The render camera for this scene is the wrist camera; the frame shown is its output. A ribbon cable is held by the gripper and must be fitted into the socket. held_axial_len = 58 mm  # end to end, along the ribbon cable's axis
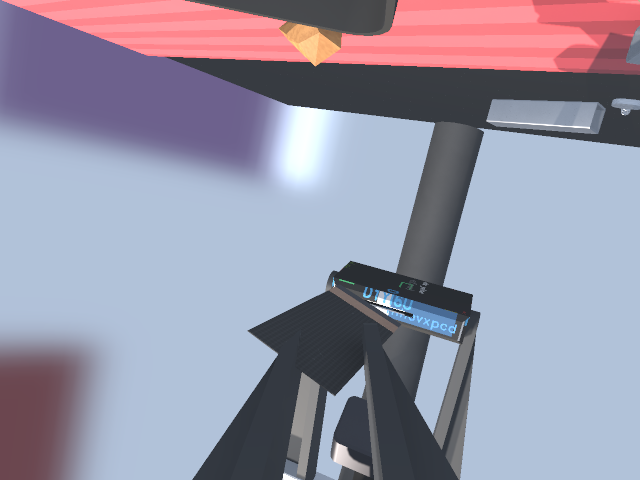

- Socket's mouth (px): (377, 305)
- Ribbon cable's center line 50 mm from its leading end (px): (304, 351)
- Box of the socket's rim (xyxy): [344, 294, 412, 317]
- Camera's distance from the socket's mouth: 16.2 cm
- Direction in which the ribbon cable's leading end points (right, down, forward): [0.41, -0.10, 0.91]
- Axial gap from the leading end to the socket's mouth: 7.5 mm
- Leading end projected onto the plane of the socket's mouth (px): (375, 296)

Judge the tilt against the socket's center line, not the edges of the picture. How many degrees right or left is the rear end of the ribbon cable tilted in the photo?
4° left.

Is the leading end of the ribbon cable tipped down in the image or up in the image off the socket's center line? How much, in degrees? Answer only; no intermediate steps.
Down, 8°

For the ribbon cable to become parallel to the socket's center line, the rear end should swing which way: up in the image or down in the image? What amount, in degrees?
Down, 8°

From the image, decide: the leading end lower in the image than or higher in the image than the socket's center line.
Higher

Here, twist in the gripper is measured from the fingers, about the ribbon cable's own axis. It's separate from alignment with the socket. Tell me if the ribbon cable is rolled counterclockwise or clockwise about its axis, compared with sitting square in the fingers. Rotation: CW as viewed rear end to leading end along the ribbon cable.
Clockwise

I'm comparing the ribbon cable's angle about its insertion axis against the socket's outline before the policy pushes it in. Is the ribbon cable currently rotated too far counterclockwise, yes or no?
No.
